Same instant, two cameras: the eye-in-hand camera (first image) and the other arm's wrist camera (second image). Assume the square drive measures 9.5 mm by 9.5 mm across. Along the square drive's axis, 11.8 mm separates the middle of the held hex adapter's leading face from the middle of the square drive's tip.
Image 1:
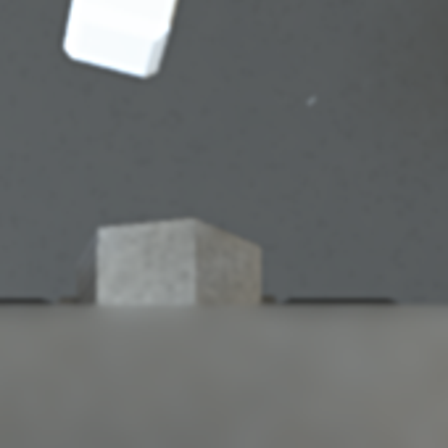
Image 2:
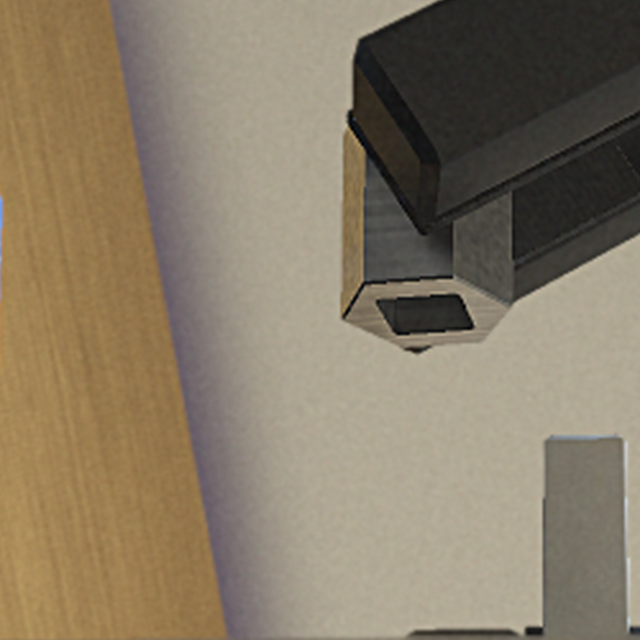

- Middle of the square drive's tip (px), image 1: (113, 48)
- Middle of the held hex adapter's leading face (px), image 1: (166, 253)
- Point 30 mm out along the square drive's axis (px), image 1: (43, 321)
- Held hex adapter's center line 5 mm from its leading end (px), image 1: (166, 296)
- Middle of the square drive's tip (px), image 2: (584, 451)
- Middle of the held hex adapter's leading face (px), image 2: (426, 314)
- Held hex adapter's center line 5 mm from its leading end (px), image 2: (426, 274)
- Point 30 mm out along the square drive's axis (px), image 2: (582, 248)
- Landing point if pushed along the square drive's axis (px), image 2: (422, 401)
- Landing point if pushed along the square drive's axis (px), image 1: (188, 158)

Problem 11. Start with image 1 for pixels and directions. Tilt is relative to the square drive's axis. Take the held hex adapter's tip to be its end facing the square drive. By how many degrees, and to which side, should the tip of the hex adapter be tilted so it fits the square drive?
12° to the right

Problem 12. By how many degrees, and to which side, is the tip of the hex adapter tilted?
12° to the left

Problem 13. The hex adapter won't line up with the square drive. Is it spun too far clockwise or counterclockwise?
It's spun 7° too far clockwise.

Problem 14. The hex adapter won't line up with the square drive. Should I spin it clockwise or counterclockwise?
Spin it 7° counterclockwise.

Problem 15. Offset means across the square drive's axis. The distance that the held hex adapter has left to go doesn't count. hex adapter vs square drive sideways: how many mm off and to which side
10 mm, right

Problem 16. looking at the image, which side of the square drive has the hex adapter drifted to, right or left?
right

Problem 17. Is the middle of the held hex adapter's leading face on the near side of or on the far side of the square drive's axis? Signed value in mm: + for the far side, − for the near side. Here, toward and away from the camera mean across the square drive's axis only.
+18

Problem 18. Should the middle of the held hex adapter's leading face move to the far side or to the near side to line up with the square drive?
Near side
